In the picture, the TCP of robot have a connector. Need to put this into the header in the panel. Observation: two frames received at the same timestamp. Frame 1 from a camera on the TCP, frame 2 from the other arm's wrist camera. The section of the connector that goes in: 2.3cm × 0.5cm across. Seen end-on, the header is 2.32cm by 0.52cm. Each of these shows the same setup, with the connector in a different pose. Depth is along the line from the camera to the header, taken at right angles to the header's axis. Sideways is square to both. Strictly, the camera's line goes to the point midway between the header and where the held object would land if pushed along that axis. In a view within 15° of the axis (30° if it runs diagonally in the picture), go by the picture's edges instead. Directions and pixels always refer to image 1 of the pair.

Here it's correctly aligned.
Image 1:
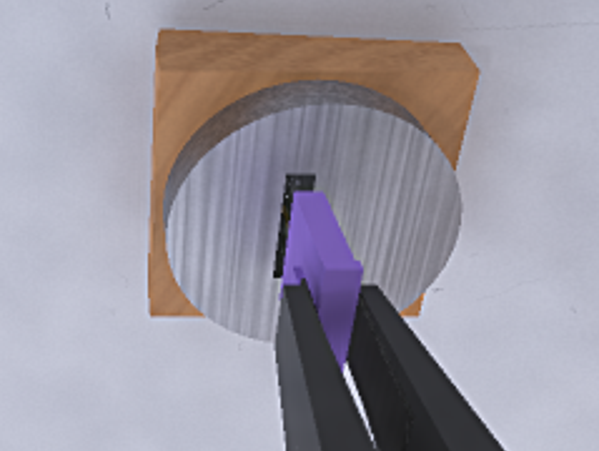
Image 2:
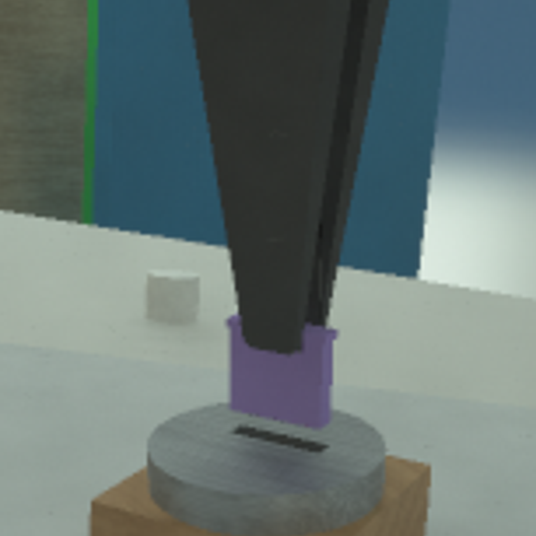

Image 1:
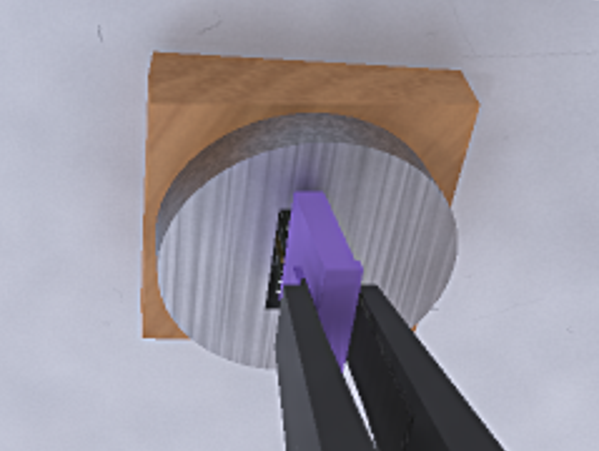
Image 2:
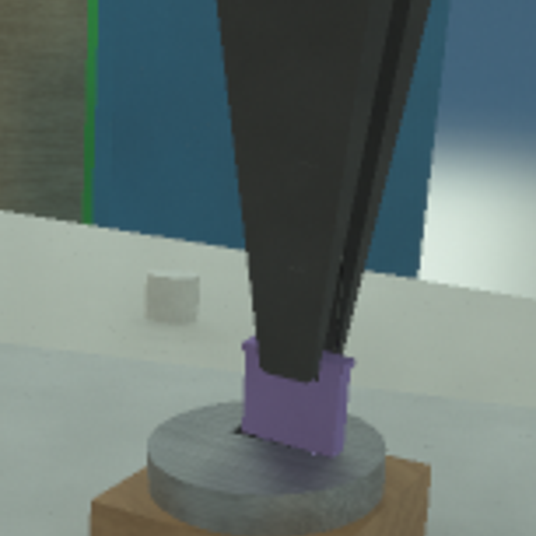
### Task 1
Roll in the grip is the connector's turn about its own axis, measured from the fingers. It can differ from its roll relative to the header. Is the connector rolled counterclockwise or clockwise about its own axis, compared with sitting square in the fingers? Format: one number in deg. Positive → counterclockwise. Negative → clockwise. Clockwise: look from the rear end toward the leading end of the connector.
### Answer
0
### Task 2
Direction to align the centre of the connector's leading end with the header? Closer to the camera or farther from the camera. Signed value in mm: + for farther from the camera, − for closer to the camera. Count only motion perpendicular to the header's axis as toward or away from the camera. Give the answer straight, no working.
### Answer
3.4
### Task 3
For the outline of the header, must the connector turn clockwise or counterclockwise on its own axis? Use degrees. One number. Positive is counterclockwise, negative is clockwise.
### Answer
0
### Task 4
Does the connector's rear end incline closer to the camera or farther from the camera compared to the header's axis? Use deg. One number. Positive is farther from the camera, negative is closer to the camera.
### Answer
-3
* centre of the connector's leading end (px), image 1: x=300, y=246
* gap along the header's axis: 0.9 mm

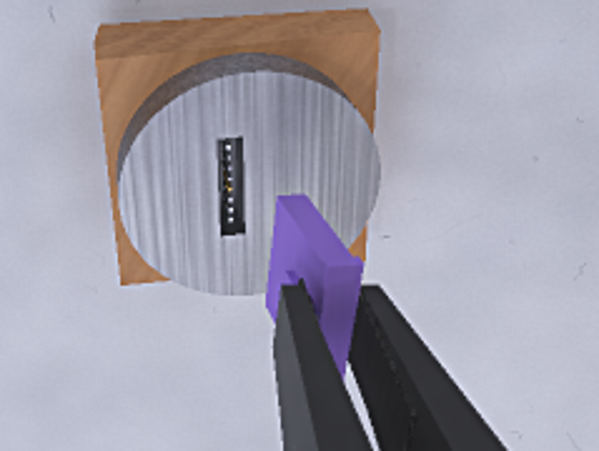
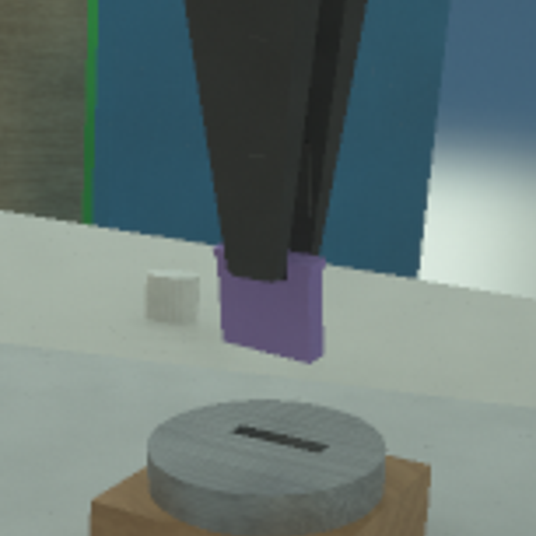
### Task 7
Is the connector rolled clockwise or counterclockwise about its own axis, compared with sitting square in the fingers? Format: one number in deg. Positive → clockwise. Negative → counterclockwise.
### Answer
0
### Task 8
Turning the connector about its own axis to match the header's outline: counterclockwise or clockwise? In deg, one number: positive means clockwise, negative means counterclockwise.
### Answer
-6
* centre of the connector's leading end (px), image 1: x=283, y=250
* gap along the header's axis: 23.1 mm

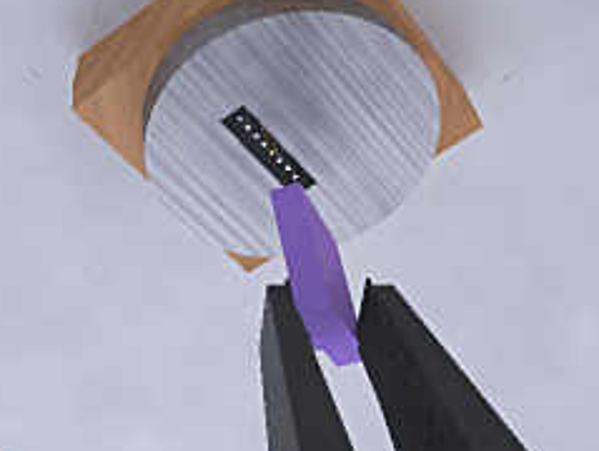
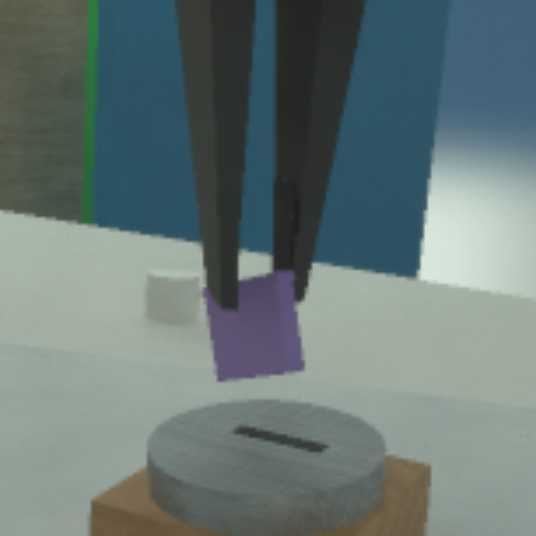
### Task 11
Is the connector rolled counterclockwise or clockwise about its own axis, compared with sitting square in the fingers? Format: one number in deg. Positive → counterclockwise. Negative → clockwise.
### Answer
28
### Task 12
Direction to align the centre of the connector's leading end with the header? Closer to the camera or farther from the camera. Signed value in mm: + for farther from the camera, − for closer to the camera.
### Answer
-4.5
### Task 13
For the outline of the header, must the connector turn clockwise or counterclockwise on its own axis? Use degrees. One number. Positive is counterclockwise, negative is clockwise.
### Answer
13
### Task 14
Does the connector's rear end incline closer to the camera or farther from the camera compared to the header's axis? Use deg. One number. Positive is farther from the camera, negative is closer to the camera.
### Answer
20
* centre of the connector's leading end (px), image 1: x=304, y=216
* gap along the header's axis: 14.2 mm

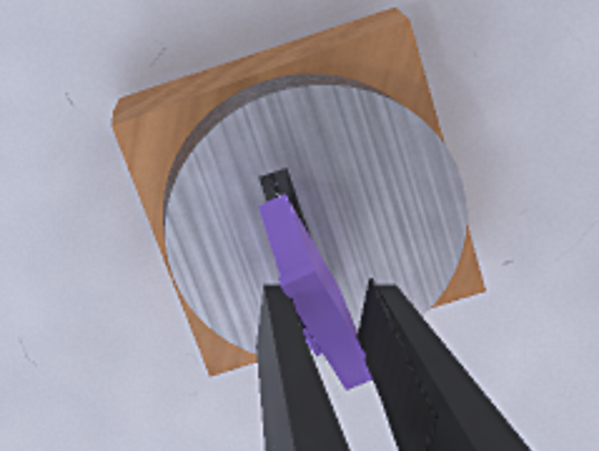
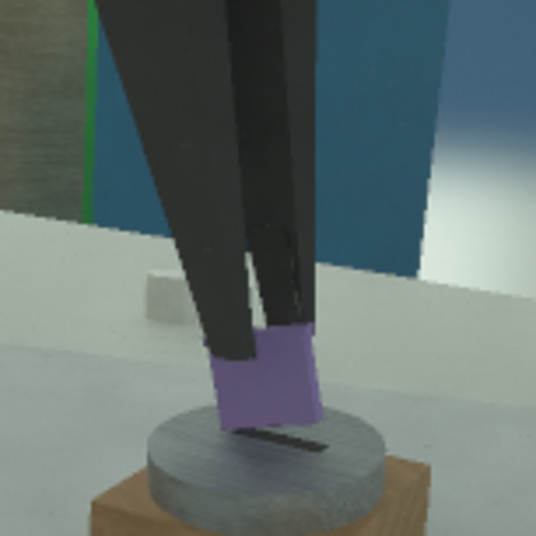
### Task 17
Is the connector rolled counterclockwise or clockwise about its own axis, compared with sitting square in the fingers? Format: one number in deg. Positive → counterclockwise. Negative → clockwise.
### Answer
31
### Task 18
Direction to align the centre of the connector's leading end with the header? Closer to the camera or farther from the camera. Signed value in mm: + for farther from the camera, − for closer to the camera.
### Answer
-1.8
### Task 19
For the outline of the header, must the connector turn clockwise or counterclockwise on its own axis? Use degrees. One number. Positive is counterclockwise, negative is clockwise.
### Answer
-10
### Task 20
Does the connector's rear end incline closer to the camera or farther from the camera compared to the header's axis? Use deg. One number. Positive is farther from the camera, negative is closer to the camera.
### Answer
12
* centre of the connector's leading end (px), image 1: x=299, y=246
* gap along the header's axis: 3.1 mm

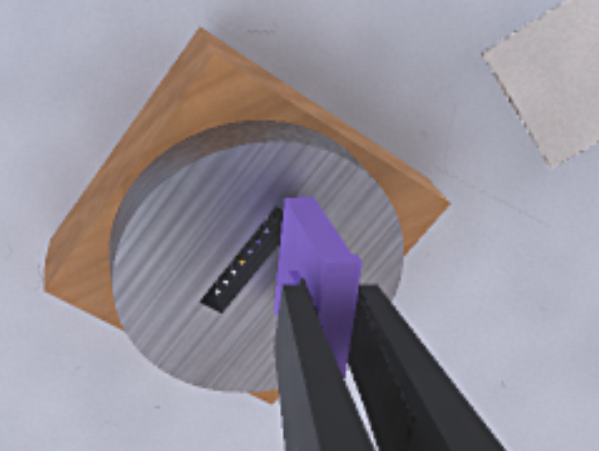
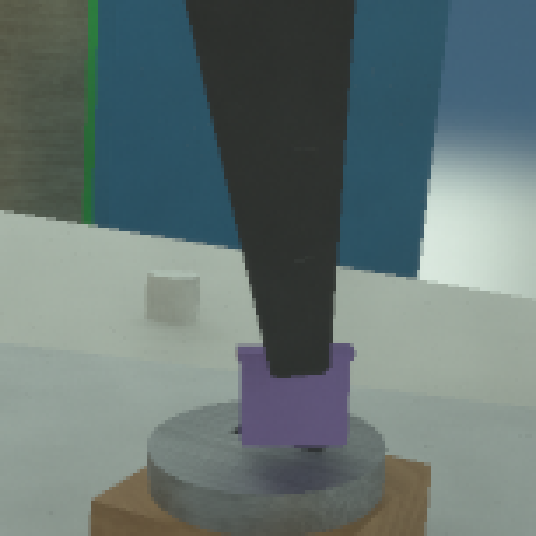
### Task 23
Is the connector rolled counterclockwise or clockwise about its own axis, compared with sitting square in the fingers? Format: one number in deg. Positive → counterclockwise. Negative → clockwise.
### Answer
0
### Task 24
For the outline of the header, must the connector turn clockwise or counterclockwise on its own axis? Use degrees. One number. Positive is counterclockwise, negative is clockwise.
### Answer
-33
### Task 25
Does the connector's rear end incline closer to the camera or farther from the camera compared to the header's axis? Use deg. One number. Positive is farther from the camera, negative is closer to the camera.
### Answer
0
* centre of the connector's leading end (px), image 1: x=292, y=254
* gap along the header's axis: 2.2 mm
